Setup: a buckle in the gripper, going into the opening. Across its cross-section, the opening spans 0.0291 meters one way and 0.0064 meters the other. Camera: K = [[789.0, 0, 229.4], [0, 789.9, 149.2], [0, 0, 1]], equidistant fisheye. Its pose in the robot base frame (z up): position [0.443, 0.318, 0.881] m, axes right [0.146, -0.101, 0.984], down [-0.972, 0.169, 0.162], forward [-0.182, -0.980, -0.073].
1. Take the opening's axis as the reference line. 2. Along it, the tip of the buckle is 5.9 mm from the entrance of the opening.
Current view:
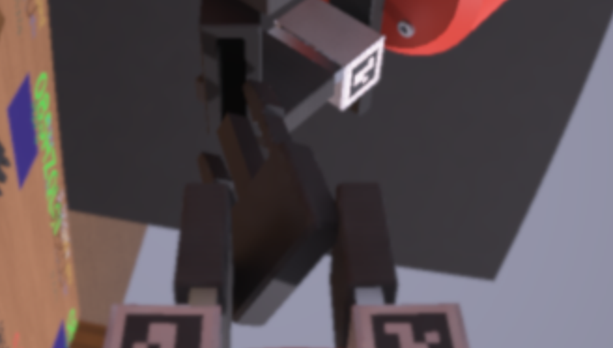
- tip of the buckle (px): x=231, y=123
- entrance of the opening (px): x=232, y=85
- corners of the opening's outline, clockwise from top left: x=215, y=37, x=245, y=37, x=247, y=127, x=221, y=128
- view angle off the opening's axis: 46°
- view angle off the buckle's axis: 46°
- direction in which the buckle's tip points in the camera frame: [-0.24, -0.70, 0.68]
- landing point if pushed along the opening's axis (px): x=232, y=103
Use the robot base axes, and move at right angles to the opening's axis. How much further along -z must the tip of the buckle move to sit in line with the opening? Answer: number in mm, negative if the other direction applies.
0
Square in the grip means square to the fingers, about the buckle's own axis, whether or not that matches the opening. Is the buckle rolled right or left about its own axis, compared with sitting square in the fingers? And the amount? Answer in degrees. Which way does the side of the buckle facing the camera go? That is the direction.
30° right
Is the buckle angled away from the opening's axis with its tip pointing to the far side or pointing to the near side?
far side
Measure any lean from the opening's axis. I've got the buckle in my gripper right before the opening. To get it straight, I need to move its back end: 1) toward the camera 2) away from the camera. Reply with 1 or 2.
2
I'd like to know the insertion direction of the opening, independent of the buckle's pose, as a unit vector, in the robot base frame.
[0.64, -0.75, -0.15]
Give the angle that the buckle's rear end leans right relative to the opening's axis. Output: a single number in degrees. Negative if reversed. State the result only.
15
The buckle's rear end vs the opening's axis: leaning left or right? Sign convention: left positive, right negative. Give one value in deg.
-15
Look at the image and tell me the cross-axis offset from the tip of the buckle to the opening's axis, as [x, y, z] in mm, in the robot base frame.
[4.6, 4.0, -0.3]
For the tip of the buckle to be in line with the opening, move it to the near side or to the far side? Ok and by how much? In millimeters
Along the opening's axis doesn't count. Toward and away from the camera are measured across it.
6 mm to the near side
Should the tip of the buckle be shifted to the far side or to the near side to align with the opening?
near side
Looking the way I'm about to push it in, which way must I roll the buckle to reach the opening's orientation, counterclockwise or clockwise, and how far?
Counterclockwise, 31°.
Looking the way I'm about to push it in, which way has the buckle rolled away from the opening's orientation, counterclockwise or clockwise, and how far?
Clockwise, 31°.
